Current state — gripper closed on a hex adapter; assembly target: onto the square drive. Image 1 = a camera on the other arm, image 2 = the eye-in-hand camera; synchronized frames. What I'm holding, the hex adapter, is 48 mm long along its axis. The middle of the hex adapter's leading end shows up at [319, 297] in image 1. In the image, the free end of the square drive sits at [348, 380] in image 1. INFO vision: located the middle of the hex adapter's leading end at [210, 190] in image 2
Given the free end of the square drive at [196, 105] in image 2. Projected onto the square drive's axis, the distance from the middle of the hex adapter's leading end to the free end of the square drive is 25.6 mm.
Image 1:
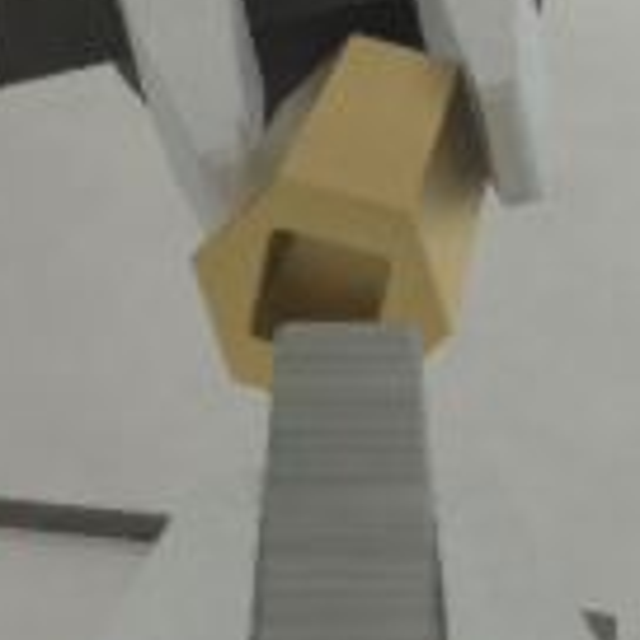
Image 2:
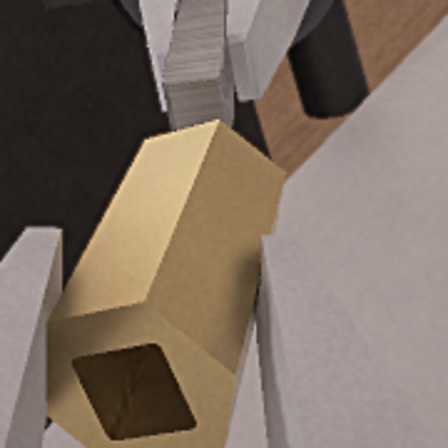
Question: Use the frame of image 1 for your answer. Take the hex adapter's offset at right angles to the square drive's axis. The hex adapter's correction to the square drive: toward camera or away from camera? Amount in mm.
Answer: Toward camera, 4.6 mm.

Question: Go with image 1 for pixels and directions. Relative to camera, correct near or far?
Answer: Near

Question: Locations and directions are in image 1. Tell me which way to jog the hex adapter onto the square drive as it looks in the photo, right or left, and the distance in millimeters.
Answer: Right, 2.9 millimeters

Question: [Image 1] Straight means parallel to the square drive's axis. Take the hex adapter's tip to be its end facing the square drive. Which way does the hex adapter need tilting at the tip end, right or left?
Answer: Right

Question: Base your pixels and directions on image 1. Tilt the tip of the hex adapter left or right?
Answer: Right

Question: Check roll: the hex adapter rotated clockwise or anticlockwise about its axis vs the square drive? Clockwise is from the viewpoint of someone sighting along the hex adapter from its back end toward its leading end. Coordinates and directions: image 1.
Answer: Anticlockwise
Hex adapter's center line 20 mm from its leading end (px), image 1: [350, 221]
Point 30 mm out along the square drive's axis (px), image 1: [348, 239]
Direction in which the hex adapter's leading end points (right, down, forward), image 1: [-0.16, 0.22, -0.96]
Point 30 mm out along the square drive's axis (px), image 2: [186, 182]
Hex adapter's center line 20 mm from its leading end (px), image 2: [183, 260]
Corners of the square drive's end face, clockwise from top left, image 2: [165, 84], [218, 77], [227, 125], [175, 132]
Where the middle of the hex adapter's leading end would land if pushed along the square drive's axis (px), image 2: [215, 123]
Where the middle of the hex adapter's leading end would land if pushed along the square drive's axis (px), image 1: [315, 426]

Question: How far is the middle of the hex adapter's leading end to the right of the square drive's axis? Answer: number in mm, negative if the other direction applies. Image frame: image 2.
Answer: 4.1

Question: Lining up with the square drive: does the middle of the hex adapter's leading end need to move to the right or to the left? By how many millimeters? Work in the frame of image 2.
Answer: 4.1 mm left
